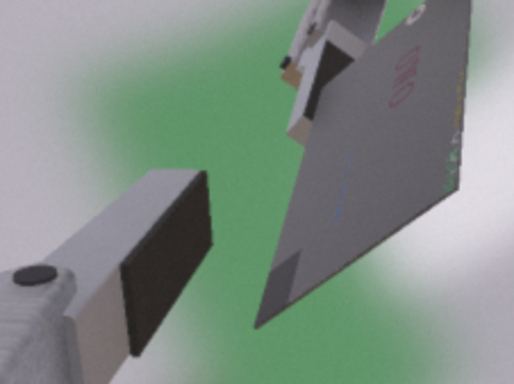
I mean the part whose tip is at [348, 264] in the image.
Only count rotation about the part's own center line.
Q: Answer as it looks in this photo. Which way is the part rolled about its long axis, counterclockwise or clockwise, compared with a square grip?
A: clockwise
